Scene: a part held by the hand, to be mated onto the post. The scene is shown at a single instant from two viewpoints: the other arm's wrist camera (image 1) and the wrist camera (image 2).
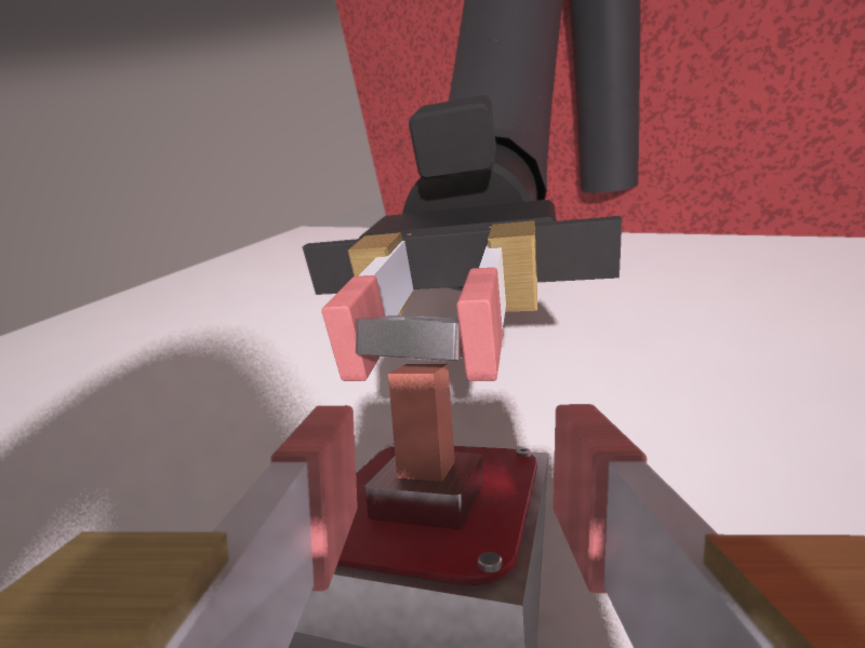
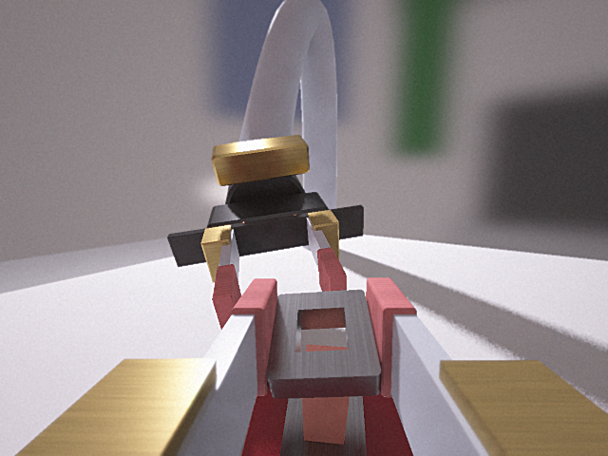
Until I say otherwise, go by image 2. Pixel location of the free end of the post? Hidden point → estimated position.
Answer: [326, 365]
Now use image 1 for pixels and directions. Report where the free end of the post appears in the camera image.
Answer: [418, 368]
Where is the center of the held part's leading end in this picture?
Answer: [419, 351]
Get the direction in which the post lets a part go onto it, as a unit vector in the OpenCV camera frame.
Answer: [0.07, 0.99, 0.09]
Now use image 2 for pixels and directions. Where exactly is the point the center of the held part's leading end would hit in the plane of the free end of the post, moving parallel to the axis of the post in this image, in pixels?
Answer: [323, 359]
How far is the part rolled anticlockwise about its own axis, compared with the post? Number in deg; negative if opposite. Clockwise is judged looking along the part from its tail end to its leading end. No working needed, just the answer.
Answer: 4.3
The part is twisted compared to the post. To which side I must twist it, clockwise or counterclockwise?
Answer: Clockwise
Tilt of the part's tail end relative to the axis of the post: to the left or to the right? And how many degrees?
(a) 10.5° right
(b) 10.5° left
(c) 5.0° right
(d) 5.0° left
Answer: d
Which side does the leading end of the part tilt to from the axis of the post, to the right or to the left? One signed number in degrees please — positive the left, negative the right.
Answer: -5.0
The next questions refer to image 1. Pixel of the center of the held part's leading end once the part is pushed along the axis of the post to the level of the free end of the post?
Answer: [420, 369]
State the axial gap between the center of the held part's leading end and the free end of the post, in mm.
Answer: 5
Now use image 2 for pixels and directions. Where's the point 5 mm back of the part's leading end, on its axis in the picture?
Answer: [322, 338]
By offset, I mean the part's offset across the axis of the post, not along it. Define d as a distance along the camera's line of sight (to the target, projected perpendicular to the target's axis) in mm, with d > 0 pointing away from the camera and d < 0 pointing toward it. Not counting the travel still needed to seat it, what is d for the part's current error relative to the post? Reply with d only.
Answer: 2
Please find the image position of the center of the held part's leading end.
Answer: [323, 348]
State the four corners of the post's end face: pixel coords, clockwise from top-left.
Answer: [306, 344], [348, 347], [350, 389], [301, 385]
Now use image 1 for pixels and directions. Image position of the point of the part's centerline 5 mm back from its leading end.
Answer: [419, 334]
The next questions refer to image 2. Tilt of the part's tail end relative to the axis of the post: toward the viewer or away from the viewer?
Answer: toward
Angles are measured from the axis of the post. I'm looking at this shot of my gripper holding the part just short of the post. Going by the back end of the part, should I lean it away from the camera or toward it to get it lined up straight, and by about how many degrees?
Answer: Away from the camera, 3.6°
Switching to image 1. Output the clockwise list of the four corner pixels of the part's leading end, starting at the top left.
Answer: [353, 354], [389, 344], [474, 349], [457, 361]
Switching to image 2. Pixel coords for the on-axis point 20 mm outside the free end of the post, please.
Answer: [328, 319]
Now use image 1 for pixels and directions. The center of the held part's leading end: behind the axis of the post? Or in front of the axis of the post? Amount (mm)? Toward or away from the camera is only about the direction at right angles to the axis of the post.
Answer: 2 mm in front
